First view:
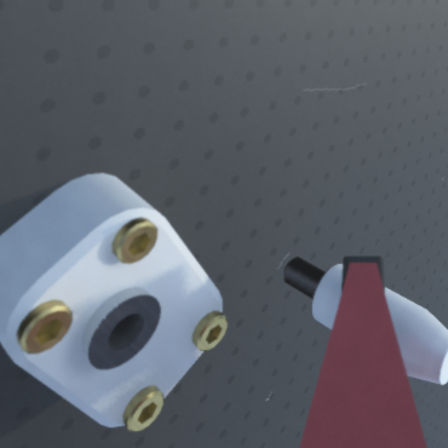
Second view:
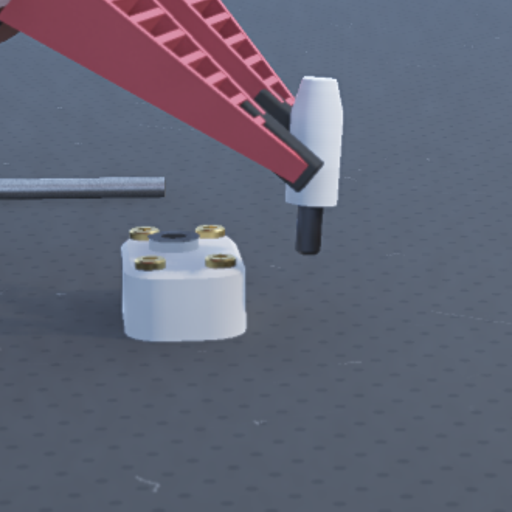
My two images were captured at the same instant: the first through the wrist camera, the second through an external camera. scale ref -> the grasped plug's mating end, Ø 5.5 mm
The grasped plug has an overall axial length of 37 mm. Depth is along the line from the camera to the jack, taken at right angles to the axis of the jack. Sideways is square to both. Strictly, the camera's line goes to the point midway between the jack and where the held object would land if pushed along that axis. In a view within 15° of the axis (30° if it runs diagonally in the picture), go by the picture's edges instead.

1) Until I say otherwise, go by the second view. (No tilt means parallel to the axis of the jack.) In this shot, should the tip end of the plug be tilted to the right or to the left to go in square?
It should be tilted to the right.
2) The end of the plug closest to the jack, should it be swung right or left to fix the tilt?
It should be swung right.
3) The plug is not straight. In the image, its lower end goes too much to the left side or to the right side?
left
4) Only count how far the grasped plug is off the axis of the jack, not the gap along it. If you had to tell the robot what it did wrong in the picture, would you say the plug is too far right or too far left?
I'd say it's too far right.
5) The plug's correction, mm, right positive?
-29.0 mm
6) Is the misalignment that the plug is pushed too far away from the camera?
No
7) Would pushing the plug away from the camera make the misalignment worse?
No
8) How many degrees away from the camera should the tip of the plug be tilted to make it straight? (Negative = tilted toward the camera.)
3°
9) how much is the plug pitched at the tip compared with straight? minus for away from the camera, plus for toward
+3°
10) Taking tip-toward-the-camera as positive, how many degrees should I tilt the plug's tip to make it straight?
-3 degrees
